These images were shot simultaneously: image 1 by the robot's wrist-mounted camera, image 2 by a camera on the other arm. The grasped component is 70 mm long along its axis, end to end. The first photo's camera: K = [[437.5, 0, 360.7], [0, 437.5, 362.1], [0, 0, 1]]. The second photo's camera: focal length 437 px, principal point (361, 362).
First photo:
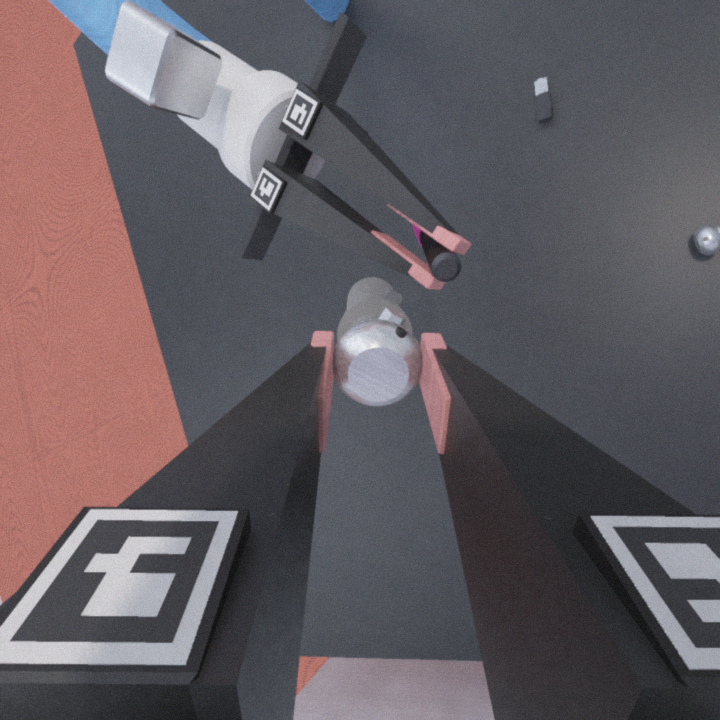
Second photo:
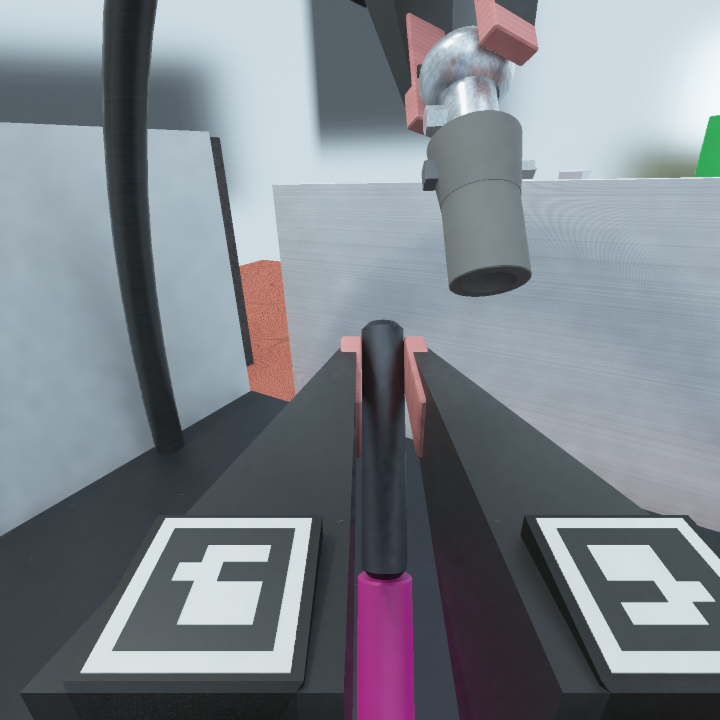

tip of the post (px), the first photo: (446, 268)
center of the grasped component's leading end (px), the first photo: (371, 301)
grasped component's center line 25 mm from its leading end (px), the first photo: (373, 320)
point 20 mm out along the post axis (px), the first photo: (453, 282)
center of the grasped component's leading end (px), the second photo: (489, 283)
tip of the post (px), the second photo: (382, 323)
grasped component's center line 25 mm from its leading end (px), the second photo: (479, 195)
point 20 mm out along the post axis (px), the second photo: (381, 261)
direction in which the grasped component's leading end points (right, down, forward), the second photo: [0.05, 0.98, -0.20]
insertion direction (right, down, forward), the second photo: [0.00, 0.98, -0.18]
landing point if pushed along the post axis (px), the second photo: (490, 302)
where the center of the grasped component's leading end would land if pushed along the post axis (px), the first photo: (371, 297)
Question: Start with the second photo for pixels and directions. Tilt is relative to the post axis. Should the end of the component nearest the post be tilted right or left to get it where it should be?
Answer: left
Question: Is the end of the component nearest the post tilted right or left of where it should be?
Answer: right
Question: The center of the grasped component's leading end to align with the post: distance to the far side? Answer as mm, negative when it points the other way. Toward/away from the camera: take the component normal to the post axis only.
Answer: 16
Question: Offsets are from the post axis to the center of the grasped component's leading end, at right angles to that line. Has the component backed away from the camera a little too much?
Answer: No
